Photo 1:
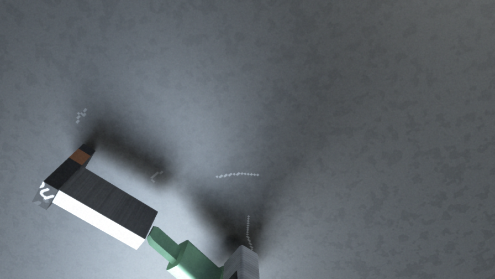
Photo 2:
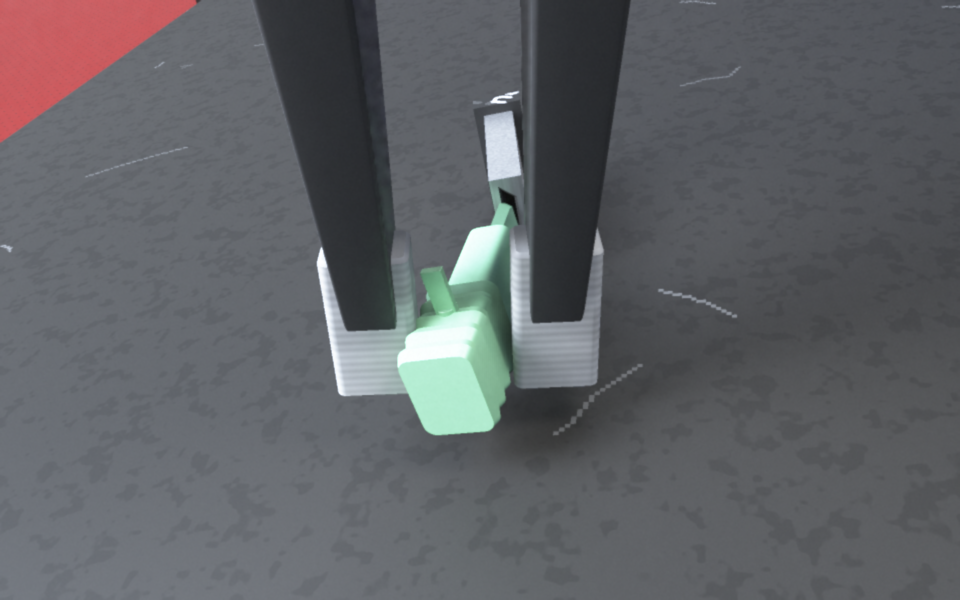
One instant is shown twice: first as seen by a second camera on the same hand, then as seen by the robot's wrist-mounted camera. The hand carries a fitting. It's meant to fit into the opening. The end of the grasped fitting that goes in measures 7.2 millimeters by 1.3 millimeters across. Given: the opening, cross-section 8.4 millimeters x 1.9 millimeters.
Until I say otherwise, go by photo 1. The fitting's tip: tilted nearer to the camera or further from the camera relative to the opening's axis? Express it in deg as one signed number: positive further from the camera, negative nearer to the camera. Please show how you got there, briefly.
Tip at [150, 231]
20 mm back along its center line: [195, 269]
If it were straight, that would be at [204, 262]
The difference has a component of 3.1 px further from the camera
At about 0.91 px/mm, that's 3.1 / 0.91 = 3.4 mm
Its rear end leans asin(3.4 / 20) = 10° that way, so its tip points nearer to the camera
=> -10
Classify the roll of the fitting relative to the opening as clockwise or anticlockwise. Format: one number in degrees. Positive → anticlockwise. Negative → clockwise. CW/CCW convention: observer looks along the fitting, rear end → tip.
7
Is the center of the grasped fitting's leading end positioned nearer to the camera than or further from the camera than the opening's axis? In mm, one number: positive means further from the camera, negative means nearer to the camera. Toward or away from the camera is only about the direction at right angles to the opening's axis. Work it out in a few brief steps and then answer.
Photo 1: tip at [150, 231], opening at [147, 229]
Photo 2: tip at [512, 216], opening at [511, 213]
Let g be the gap along the axis, d the offset away from photo 1's camera, and s the offset downward in photo 1
s ≈ -0.1 mm
In photo 1 it looks 1.0 mm out along the axis: 0.99 g - 0.12 d = 1.0
In photo 2 it looks 0.6 mm out along the axis: 0.47 g + 0.66 d - 0.58 s = 0.6
Solving: g = 1.0 mm, d = 0.1 mm
=> 0.1
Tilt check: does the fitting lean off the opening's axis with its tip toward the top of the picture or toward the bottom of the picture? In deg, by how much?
up, 10°
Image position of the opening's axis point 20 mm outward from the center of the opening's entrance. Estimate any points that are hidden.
[201, 261]
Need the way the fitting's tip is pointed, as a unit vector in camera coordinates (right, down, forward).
[-0.64, -0.71, -0.31]
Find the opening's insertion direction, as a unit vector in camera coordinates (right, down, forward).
[-0.80, -0.56, -0.22]
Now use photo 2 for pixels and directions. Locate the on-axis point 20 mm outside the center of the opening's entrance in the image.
[518, 280]
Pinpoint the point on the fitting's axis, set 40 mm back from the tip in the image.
[452, 381]
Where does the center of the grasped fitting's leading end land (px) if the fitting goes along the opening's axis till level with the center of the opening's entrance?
[511, 213]
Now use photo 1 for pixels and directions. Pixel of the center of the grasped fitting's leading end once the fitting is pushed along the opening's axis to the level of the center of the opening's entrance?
[148, 229]
